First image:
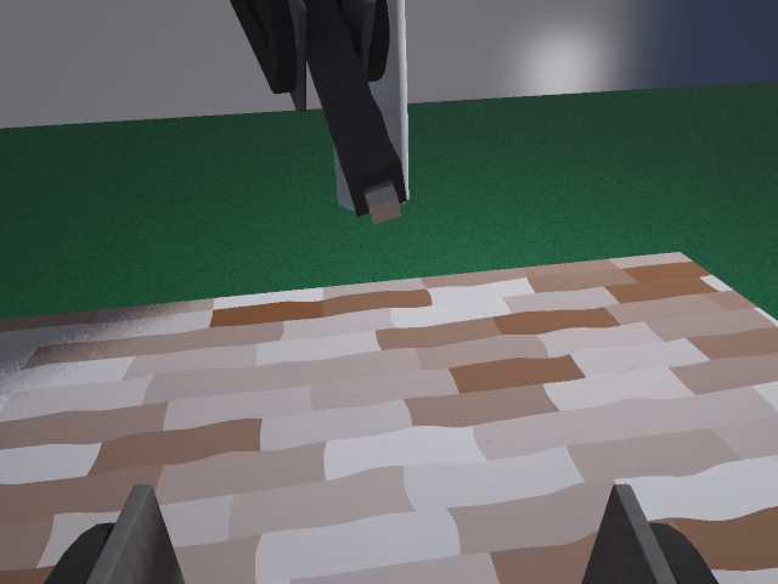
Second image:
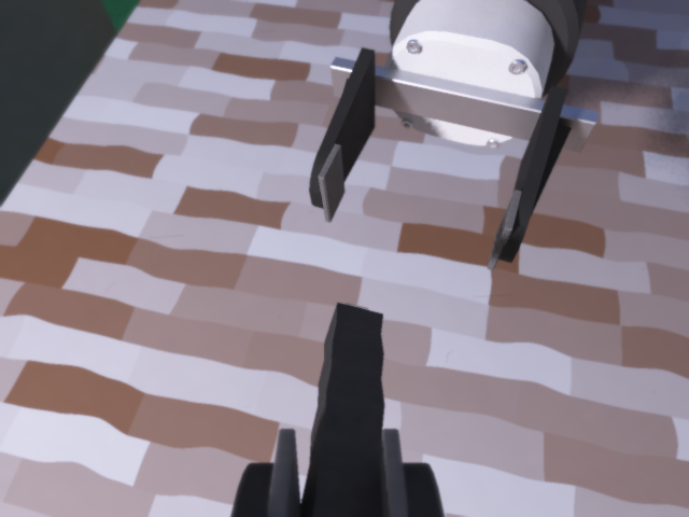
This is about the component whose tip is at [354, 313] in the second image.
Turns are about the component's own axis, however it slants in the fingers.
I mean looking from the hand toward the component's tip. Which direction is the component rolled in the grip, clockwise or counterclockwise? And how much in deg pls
clockwise, 15°
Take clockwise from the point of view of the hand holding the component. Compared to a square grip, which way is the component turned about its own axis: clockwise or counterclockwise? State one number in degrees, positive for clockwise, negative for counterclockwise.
15
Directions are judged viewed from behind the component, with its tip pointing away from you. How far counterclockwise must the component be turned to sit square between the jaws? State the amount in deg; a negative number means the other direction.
15
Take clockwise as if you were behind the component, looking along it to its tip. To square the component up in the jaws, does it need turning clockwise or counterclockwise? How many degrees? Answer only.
counterclockwise, 15°
